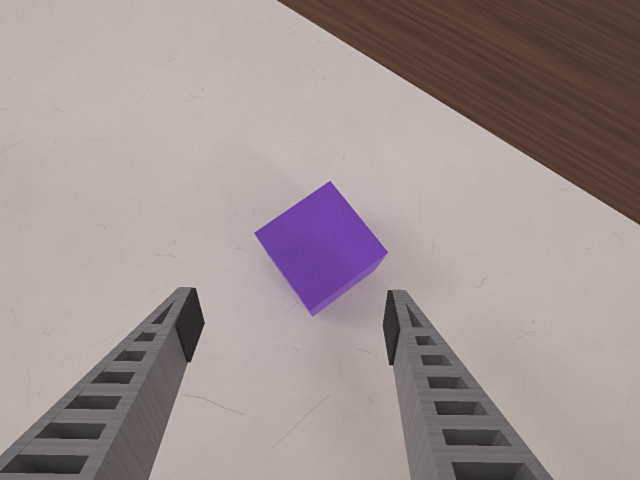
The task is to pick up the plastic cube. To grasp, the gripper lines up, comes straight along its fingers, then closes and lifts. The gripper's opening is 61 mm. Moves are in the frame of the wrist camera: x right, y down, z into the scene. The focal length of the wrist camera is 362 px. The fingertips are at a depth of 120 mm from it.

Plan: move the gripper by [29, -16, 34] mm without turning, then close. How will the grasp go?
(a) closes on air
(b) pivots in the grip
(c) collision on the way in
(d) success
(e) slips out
c
